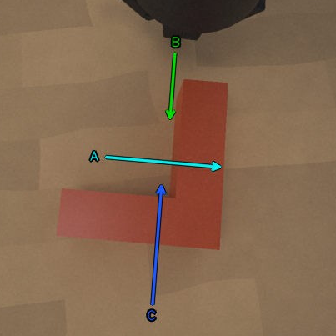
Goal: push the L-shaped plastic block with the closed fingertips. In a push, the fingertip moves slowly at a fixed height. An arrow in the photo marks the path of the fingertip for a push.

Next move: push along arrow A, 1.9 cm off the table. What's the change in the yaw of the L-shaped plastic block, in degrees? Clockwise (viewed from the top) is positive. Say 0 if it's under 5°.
16
